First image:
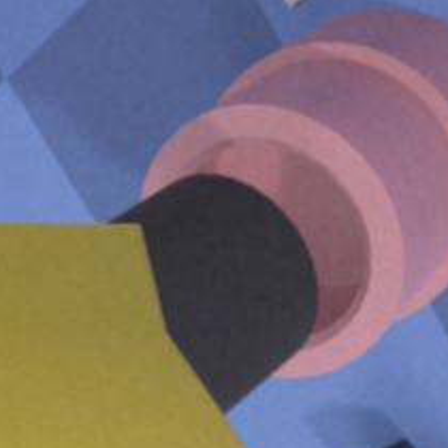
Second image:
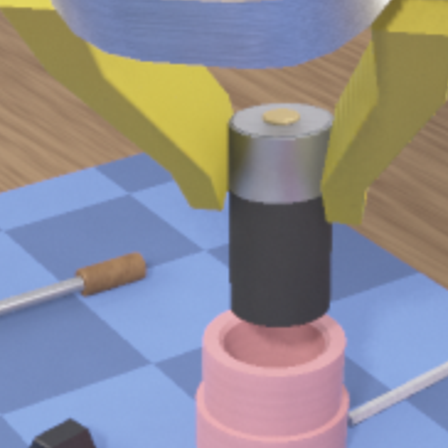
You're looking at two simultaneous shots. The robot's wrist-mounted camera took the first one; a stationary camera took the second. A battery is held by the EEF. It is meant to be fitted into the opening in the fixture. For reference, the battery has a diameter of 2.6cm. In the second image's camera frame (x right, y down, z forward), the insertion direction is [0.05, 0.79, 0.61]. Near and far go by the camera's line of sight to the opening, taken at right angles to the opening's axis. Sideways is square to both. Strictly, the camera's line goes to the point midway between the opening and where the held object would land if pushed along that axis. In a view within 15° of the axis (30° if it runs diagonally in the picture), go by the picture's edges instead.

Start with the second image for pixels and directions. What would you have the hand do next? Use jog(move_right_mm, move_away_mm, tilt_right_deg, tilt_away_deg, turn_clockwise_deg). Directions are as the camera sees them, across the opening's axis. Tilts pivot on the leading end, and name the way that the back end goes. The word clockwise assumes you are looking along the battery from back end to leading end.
jog(-1.2, 0.6, 2, -5, 0)
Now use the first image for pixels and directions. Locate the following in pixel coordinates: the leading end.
(225, 275)
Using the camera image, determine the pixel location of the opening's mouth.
(260, 250)
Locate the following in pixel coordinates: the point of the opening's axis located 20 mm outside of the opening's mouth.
(178, 318)
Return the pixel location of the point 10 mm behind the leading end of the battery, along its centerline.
(176, 310)
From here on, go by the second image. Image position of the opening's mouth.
(274, 337)
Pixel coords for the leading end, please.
(279, 306)
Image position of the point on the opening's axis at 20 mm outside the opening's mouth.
(276, 271)
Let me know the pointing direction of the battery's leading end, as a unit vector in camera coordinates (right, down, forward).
[0.06, 0.84, 0.54]
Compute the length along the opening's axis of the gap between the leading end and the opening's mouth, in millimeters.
10.0
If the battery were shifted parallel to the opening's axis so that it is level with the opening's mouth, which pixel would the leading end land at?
(278, 339)
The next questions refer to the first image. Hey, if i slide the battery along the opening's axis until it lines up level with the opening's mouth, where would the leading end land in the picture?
(264, 242)
